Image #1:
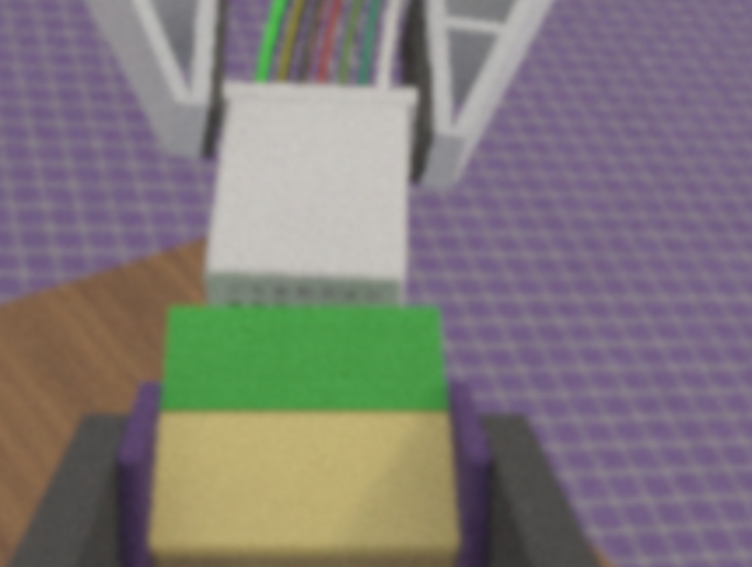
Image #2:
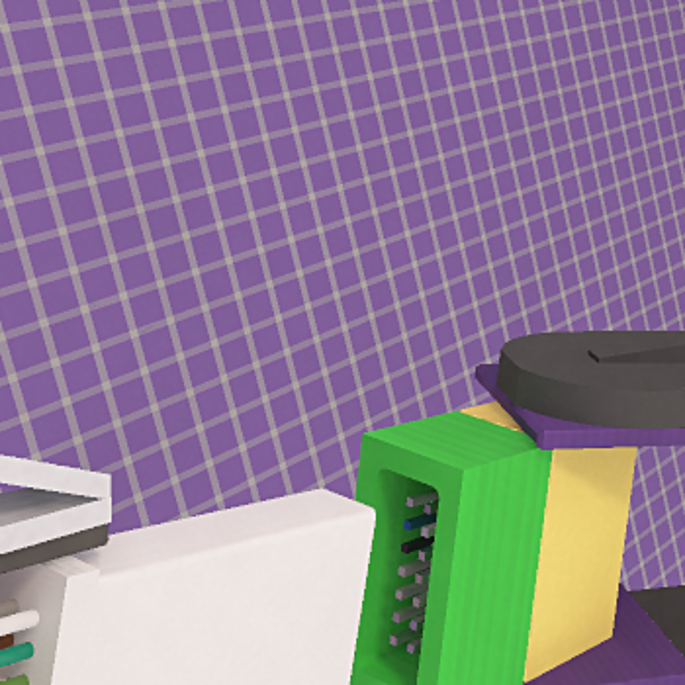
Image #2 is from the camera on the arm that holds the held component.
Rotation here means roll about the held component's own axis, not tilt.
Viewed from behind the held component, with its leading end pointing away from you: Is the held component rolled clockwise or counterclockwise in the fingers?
clockwise
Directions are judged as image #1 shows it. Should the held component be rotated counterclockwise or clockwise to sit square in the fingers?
clockwise
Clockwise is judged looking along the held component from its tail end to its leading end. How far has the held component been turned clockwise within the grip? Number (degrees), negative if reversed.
+9.0
